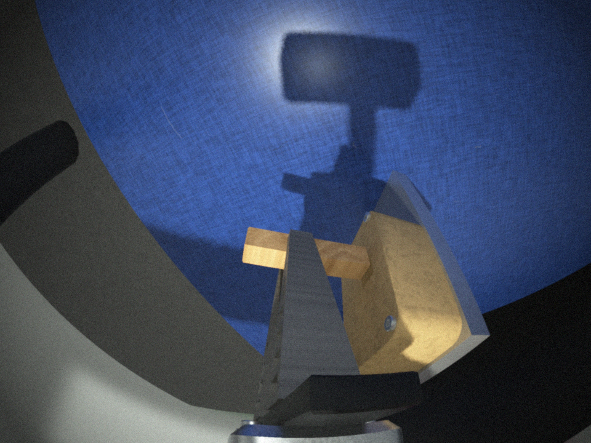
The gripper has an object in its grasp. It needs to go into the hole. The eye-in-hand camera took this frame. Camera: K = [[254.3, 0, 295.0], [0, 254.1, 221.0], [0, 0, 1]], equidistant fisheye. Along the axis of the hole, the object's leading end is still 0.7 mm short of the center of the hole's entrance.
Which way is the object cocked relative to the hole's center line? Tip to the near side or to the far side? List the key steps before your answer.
If it were straight, the object would be seen about 68° from end-on
It's seen about 64° from end-on
Its rear end leans 68 - 64 = 4° to the near side, so its tip points to the far side
Answer: far side
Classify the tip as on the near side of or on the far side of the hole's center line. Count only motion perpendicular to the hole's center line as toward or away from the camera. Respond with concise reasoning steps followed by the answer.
Tip at (364, 263), hole at (366, 271)
Gap along the axis ≈ 0.7 mm
Pushed straight in, it lands at (365, 264)
Its miss has a component of 2.9 px to the far side
Scale that way ≈ 0.77 px/mm
Offset = 2.9 / 0.77 = 3.8 mm
Answer: far side
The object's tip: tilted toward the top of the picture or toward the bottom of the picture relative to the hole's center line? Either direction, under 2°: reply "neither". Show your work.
Tip at (364, 263)
50 mm back along its center line: (261, 247)
If it were straight, that would be at (263, 239)
The difference has a component of 8.0 px toward the bottom of the picture
At about 2.2 px/mm, that's 8.0 / 2.2 = 3.6 mm
Its rear end leans asin(3.6 / 50) = 4° that way, so its tip points toward the top of the picture
Answer: up
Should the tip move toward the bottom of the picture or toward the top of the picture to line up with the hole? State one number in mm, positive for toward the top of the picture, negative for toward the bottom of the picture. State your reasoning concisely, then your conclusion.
Tip at (364, 263), hole at (366, 271)
Gap along the axis ≈ 0.7 mm
Pushed straight in, it lands at (365, 264)
Its miss has a component of 7.2 px toward the top of the picture
Scale that way ≈ 2.07 px/mm
Offset = 7.2 / 2.07 = 3.5 mm
Answer: -3.5
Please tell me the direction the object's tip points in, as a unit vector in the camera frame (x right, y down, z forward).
[0.97, 0.18, 0.15]
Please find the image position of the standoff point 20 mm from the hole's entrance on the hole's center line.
(326, 262)
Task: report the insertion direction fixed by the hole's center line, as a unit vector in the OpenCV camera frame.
[0.97, 0.25, 0.07]
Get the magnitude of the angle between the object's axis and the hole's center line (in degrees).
6
